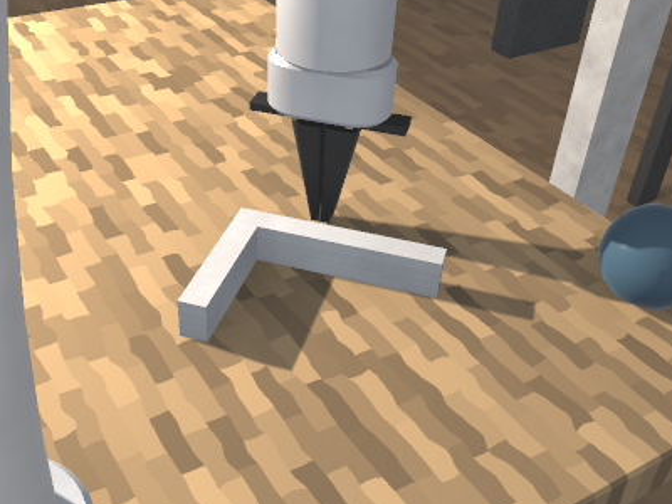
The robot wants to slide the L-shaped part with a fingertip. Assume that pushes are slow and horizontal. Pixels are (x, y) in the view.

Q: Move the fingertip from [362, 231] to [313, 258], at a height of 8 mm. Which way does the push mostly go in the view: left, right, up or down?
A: left

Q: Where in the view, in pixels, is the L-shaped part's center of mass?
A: [293, 261]

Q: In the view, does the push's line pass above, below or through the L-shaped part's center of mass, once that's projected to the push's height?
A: Through it

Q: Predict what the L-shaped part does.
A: It slides along with almost no turn.
